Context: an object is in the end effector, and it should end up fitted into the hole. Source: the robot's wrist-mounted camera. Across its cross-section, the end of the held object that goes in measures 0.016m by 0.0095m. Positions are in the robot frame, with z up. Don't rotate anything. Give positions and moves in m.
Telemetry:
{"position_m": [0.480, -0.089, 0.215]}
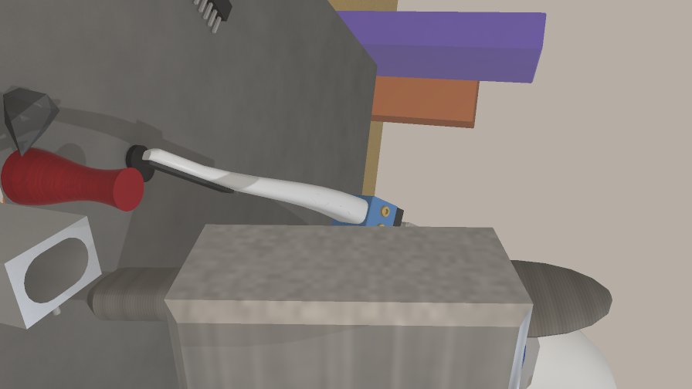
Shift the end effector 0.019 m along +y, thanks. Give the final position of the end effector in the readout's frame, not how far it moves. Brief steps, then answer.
Now at [0.480, -0.089, 0.215]
Move by [0.000, 0.019, 0.000]
x: 0.480 + 0.000 = 0.480
y: -0.089 + 0.019 = -0.070
z: 0.215 + 0.000 = 0.215
Answer: [0.480, -0.070, 0.215]

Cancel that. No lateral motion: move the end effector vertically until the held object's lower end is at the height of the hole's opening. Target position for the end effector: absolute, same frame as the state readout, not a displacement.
[0.480, -0.089, 0.203]
